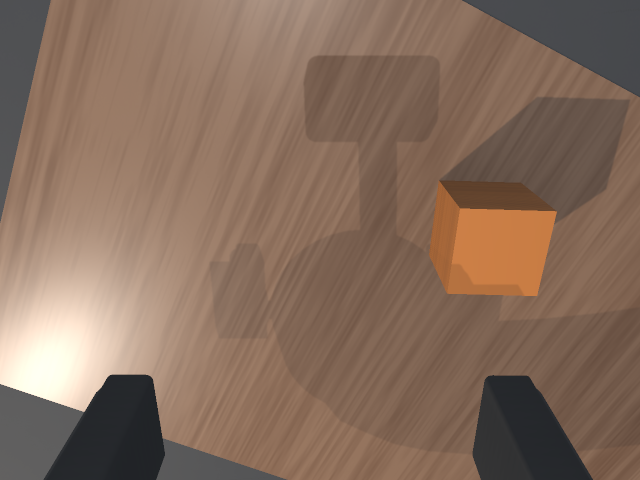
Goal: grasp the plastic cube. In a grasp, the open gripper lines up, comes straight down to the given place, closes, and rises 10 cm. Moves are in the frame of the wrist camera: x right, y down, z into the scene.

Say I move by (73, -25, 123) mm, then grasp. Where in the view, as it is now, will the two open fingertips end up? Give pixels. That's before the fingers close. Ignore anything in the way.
(393, 274) and (548, 274)

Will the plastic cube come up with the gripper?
Yes.
